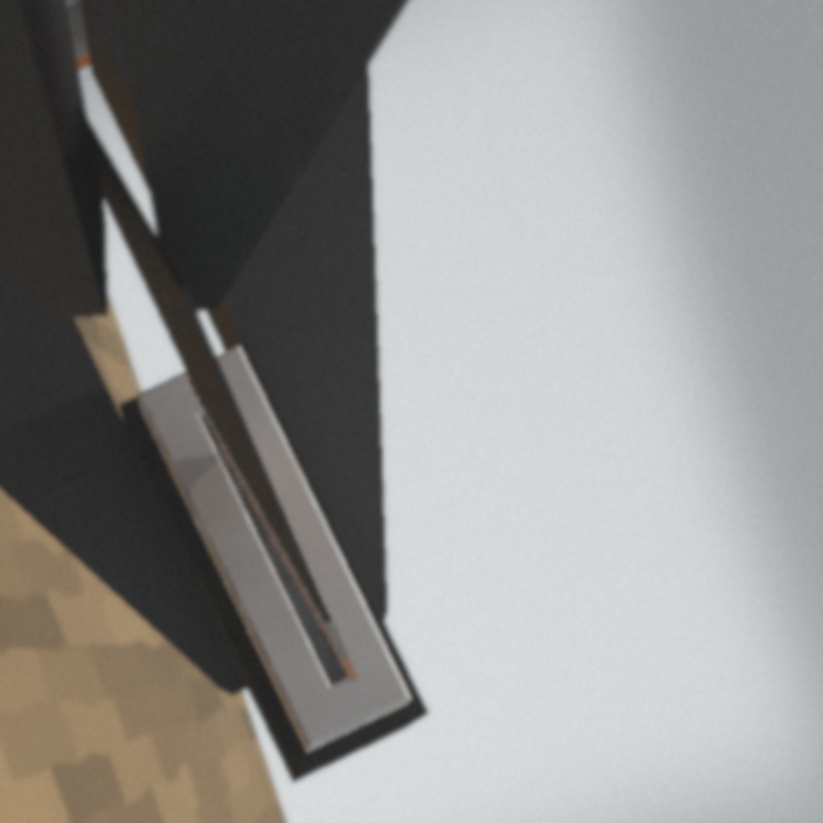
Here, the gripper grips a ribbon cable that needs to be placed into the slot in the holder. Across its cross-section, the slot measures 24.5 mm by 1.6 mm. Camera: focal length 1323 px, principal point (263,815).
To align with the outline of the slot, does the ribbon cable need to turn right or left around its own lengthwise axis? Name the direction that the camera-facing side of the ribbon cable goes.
Left
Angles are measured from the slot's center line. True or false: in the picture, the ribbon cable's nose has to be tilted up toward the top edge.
True
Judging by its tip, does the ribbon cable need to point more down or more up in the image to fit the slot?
up
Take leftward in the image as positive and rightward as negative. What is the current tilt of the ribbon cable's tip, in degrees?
-14°
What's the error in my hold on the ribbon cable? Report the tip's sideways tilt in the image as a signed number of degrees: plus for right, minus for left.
14°
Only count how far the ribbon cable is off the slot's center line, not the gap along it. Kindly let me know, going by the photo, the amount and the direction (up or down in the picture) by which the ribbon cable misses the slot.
Down, 2.2 mm
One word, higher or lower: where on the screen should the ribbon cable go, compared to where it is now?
higher
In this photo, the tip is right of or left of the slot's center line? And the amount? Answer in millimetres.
1.0 mm right
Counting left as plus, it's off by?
-1.0 mm
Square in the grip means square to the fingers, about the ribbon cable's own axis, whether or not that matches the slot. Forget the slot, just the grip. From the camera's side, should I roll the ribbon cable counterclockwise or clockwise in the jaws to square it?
clockwise
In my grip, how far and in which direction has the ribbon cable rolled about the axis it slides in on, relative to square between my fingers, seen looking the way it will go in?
23° counterclockwise
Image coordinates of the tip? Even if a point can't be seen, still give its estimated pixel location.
(288,561)
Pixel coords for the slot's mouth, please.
(274,545)
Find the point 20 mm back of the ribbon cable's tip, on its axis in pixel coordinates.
(219,412)
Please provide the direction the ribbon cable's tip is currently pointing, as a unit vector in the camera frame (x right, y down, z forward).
[0.24, 0.30, 0.92]
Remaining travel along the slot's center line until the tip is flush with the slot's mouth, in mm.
Unclear when looking along the axis: about 0 to 12 mm. A side view would settle it.
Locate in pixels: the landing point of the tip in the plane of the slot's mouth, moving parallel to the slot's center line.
(287,572)
